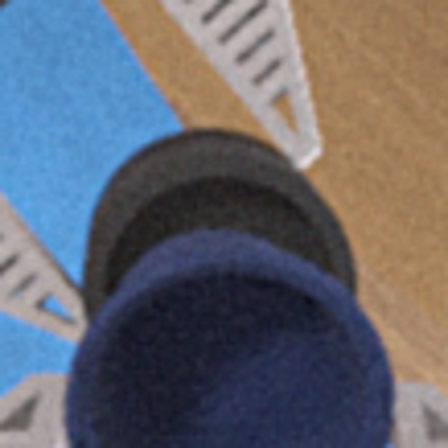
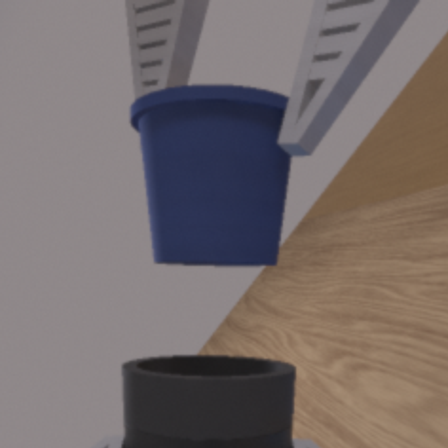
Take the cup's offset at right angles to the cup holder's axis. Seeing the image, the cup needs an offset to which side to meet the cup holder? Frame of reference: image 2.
The left
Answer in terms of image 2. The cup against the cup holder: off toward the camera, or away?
toward the camera
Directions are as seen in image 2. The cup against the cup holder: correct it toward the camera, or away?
away
